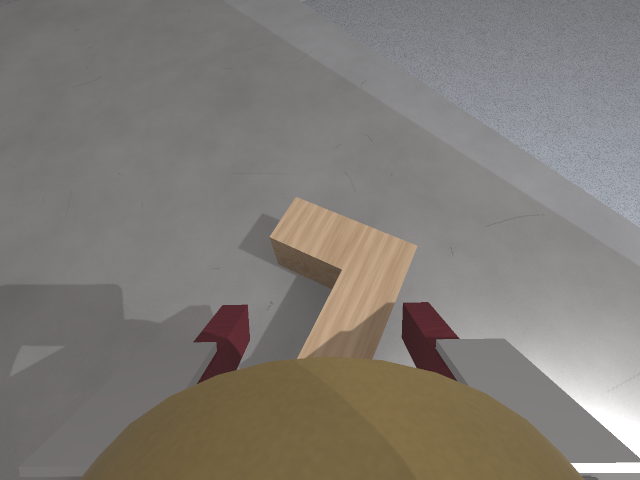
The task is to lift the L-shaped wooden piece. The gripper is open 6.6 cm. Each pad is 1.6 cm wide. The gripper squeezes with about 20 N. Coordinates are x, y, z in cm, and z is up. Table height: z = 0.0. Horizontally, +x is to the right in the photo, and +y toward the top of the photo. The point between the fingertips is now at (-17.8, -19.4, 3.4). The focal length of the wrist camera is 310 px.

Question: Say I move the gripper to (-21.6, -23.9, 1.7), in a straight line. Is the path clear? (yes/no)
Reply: no

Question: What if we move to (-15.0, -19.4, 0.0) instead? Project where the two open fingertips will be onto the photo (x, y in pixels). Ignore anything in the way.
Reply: (315, 336) and (440, 334)
